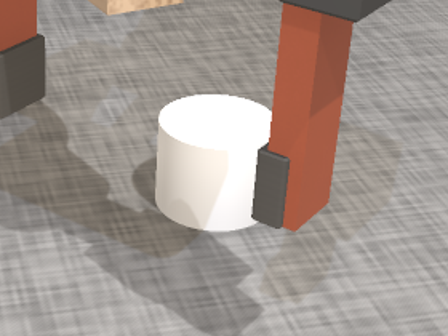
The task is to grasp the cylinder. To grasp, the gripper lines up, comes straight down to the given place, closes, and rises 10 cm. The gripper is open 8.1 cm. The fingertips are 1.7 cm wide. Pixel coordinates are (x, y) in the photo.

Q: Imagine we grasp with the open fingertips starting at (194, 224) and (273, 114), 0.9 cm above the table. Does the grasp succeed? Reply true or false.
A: true
